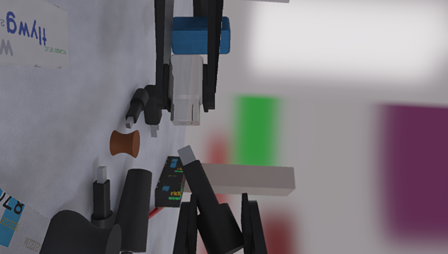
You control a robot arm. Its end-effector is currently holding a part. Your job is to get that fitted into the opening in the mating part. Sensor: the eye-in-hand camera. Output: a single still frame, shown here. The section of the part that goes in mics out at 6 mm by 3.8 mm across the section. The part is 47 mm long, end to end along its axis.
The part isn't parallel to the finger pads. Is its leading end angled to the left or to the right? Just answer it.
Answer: left
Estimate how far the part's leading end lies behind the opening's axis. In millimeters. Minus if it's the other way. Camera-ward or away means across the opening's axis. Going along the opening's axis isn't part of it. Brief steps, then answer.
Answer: Leading end at (184, 149), opening at (185, 123)
Gap along the axis ≈ 12.2 mm
Pushed straight in, it lands at (185, 122)
Its miss has a component of 1.2 px toward the viewer
Scale that way ≈ 0.51 px/mm
Offset = 1.2 / 0.51 = 2.4 mm
Answer: -2.4
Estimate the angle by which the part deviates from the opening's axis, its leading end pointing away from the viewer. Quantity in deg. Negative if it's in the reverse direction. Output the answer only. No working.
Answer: 22
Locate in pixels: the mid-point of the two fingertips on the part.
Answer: (219, 207)
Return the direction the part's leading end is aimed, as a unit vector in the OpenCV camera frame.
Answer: [-0.42, -0.78, 0.47]
